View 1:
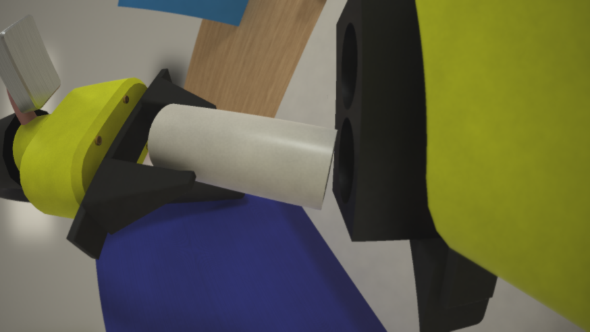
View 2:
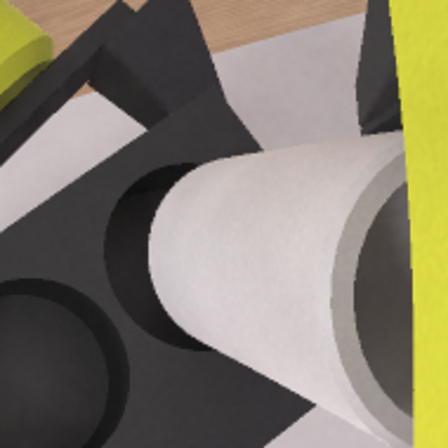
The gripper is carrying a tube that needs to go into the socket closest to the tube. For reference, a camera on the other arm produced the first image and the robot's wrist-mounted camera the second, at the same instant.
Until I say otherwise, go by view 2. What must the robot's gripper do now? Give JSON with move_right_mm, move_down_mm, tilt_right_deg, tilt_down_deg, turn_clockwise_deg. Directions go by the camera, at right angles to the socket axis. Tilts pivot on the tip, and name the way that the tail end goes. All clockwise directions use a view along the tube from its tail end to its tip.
{"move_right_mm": -7.4, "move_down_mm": -0.6, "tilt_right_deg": 1, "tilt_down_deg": -13, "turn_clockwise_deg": 0}
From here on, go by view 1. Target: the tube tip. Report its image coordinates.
[329, 170]
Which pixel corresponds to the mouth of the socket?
[345, 160]
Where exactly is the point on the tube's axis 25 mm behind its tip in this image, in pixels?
[278, 159]
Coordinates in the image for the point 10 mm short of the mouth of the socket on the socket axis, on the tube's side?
[323, 160]
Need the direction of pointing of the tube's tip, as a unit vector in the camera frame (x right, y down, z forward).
[0.97, 0.20, -0.14]
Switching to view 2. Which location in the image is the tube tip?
[242, 254]
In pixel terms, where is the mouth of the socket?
[197, 255]
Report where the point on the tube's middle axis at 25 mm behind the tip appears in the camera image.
[285, 261]
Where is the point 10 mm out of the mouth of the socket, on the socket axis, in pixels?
[212, 246]
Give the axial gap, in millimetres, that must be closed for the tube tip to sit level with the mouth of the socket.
6.3 mm
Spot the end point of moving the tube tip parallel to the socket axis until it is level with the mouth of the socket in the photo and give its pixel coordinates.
[232, 260]
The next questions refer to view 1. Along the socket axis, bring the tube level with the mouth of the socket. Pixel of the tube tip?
[342, 170]
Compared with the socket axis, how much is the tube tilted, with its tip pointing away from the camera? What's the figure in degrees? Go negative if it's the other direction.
-8
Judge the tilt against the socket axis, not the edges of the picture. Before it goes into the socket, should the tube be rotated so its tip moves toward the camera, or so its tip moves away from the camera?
It should be rotated so its tip moves away from the camera.
